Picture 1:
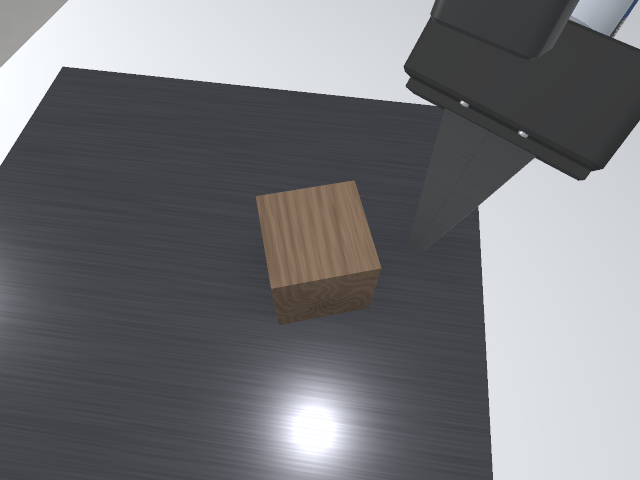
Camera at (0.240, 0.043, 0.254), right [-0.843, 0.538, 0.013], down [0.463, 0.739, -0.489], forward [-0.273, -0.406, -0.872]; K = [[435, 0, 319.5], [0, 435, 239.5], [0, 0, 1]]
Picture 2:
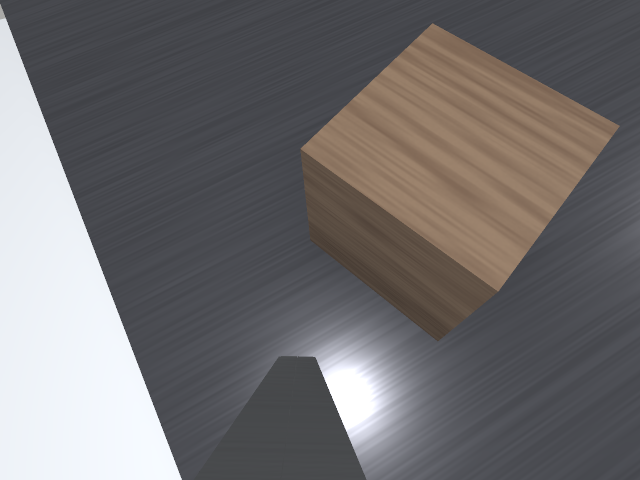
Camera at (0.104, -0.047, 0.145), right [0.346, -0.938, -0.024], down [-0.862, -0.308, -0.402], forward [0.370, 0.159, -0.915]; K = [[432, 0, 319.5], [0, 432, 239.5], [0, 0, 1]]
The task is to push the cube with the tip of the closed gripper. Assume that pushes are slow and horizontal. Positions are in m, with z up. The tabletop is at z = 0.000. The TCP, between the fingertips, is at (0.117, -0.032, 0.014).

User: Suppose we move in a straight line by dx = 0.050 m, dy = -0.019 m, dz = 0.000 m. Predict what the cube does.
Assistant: It slides along with almost no turn.

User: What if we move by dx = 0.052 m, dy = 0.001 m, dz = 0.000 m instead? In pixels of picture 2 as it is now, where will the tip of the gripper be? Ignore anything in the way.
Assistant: (351, 216)

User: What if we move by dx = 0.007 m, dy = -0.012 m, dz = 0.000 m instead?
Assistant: (344, 354)

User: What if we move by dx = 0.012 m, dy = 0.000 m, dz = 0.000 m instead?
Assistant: (312, 325)

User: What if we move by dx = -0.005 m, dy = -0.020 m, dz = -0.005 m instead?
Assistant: (356, 408)
